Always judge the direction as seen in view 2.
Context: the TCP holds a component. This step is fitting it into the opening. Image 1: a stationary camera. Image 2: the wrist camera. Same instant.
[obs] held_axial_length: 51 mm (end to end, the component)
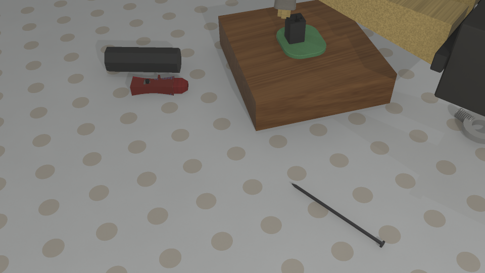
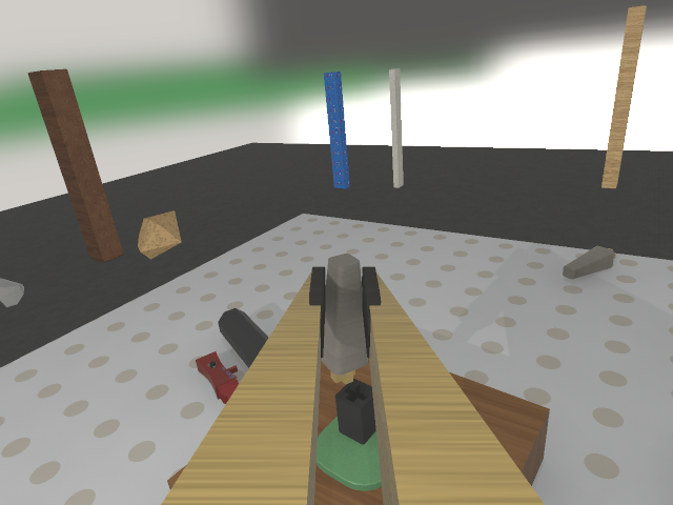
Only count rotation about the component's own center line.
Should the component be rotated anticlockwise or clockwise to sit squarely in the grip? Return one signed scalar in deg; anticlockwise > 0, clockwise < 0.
-31

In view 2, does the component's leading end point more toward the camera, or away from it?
Away
